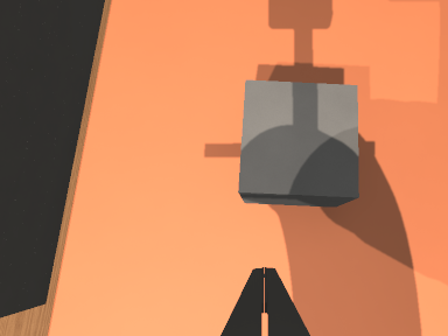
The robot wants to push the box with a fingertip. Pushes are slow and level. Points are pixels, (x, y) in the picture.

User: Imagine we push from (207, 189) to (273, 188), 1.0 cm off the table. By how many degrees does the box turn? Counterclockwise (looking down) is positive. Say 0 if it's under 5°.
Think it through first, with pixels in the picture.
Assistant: In the picture, it goes mostly right.
The center of mass is at (295, 150). Projected to the push's height, it's at (292, 158).
The push's line passes below the center of mass.
Pushing right, below the center of mass, turns it counterclockwise.
Answer: 25
